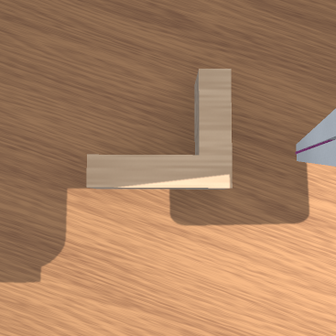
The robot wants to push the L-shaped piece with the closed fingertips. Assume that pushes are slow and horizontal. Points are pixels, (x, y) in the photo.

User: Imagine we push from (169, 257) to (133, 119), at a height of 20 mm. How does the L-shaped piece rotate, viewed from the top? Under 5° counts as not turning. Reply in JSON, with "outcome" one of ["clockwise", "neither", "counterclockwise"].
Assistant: {"outcome": "clockwise"}
